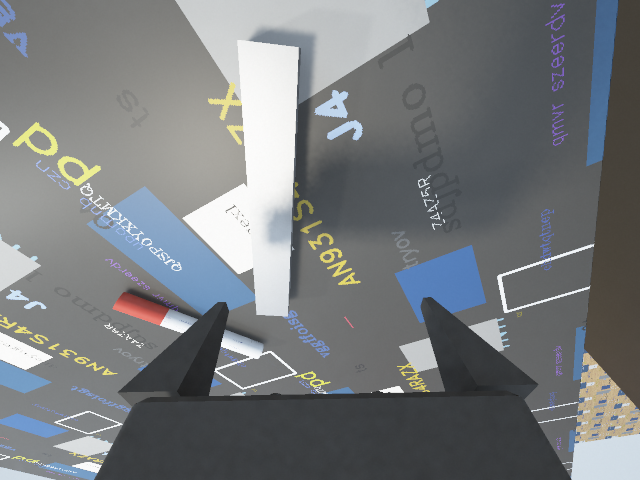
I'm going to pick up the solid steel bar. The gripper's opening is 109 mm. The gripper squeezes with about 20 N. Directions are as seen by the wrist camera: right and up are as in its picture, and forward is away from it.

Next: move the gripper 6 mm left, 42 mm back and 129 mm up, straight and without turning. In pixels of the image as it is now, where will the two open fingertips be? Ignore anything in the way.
[176, 11] and [448, 2]

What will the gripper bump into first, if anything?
Nothing

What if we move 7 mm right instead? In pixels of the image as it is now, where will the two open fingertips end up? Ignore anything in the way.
[240, 306] and [434, 301]

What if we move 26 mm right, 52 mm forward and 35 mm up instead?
[285, 242] and [428, 239]
